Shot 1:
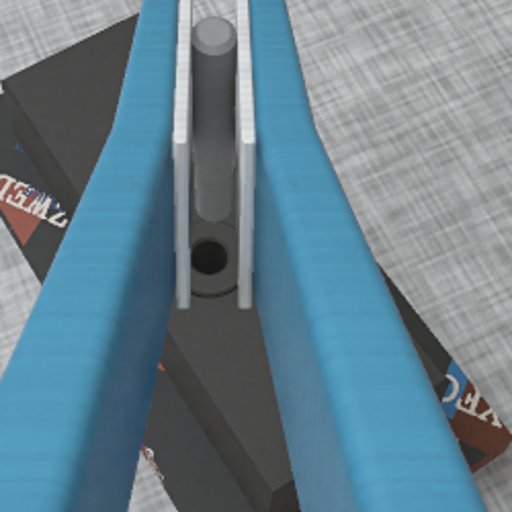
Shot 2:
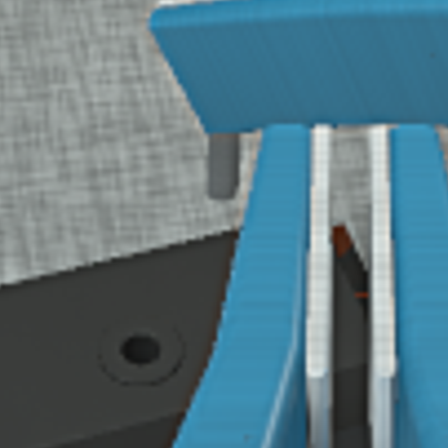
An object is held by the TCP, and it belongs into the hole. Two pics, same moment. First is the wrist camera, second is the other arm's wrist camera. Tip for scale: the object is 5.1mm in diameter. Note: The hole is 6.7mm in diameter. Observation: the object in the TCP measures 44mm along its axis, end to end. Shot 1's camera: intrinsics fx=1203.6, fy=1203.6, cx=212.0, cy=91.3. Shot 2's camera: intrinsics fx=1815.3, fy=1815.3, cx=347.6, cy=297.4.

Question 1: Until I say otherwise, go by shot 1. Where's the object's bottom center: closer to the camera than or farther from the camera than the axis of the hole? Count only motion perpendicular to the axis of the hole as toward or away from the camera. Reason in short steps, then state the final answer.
Shot 1: bottom at (213, 207), hole at (209, 256)
Shot 2: bottom at (221, 192), hole at (141, 347)
Let g be the gap along the axis, d the offset away from shot 1's camera, and s the offset to the right in shot 1
s ≈ 0.7 mm
In shot 1 it looks 6.8 mm out along the axis: 0.44 g + 0.9 d = 6.8
In shot 2 it looks 23.4 mm out along the axis: 0.59 g + 0.26 d + 0.76 s = 23.4
Solving: g = 45.2 mm, d = -14.5 mm
So: closer
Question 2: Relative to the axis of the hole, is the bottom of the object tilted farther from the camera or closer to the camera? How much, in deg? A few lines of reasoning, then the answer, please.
If it were straight, the object would be seen about 28° from end-on
It's seen about 26° from end-on
Its top leans 28 - 26 = 2° closer to the camera, so its bottom points farther from the camera
So: farther, 2°
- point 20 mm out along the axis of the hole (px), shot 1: (208, 202)
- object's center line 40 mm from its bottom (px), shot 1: (214, 53)
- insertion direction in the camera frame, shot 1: [0.00, 0.56, 0.83]
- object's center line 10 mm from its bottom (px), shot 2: (224, 149)
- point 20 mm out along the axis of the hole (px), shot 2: (136, 277)
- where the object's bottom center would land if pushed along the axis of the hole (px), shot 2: (221, 361)
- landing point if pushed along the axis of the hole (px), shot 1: (213, 332)
